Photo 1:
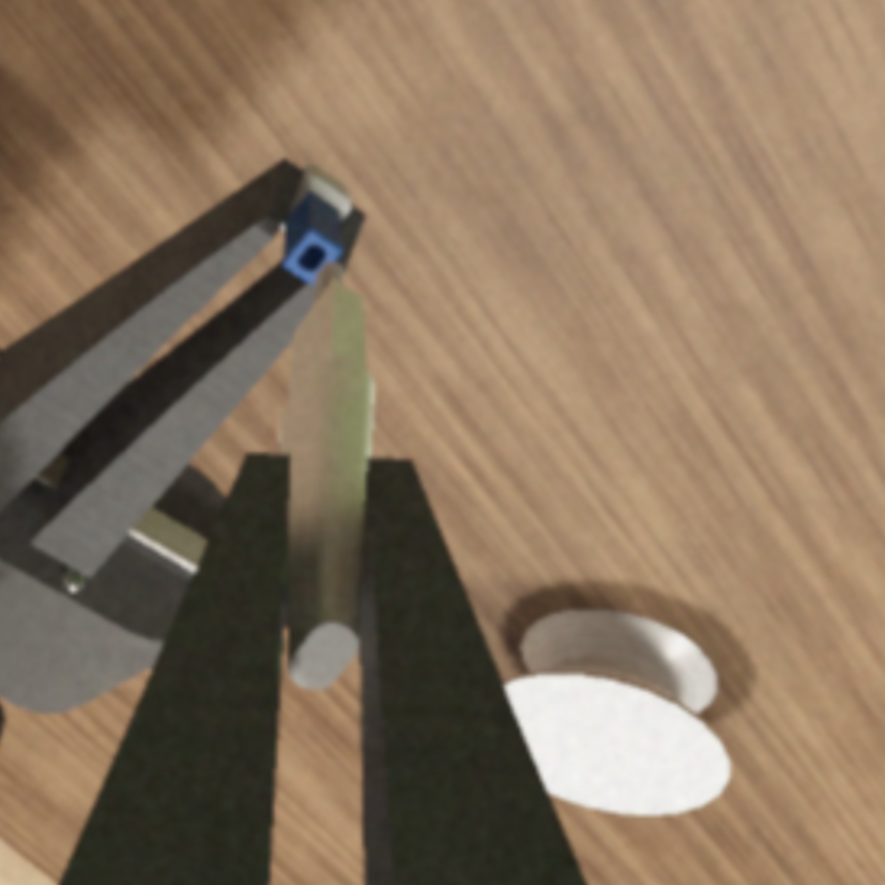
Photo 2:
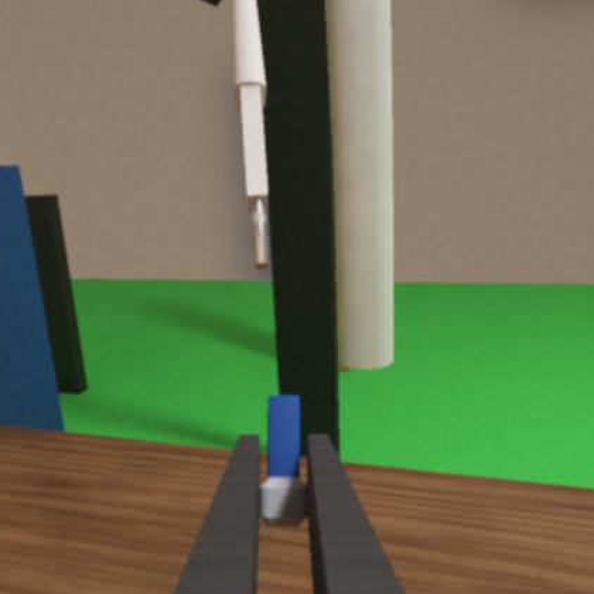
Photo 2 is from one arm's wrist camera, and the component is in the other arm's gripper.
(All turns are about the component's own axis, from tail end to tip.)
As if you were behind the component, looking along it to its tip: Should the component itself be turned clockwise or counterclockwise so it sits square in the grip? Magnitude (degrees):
32° counterclockwise
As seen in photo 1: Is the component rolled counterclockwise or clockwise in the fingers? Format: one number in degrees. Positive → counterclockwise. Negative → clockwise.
-32
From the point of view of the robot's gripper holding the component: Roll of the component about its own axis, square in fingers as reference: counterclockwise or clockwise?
clockwise
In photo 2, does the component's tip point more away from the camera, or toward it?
toward
